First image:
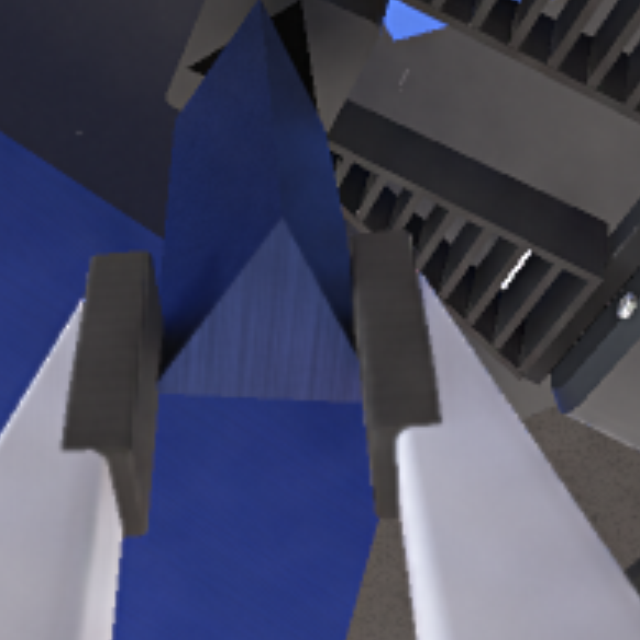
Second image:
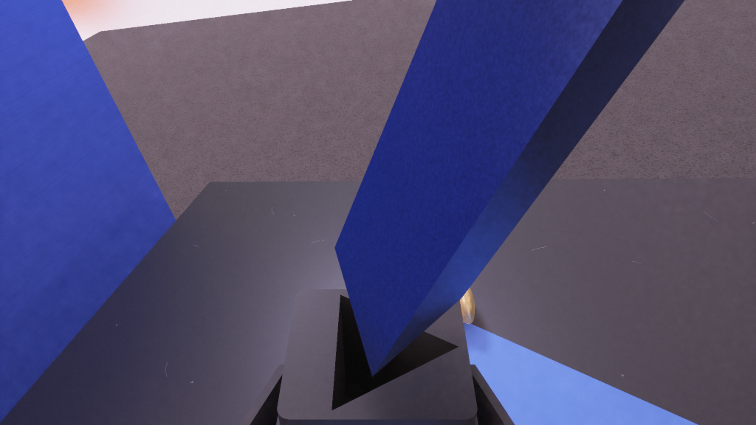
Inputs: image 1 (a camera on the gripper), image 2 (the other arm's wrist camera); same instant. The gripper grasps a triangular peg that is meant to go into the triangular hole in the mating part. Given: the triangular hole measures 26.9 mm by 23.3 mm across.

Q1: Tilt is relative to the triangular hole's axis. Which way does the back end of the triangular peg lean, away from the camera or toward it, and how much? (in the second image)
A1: Toward the camera, 7 degrees.
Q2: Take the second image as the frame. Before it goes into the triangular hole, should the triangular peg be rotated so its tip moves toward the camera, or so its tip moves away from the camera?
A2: It should be rotated so its tip moves toward the camera.
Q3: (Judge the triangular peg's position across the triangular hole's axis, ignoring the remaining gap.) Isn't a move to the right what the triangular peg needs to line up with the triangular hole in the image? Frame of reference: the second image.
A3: No
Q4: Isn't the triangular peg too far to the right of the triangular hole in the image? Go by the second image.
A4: Yes
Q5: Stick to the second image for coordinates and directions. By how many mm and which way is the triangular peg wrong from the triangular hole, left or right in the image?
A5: 2.4 mm right
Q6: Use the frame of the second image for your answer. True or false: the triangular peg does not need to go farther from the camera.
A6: True
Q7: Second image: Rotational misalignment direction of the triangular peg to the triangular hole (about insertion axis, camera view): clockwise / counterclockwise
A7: counterclockwise
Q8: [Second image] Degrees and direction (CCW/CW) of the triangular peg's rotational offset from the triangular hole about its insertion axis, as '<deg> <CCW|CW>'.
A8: 18 CCW
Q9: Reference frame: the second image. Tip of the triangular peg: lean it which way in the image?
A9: Right
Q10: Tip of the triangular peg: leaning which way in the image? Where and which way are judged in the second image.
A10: Left
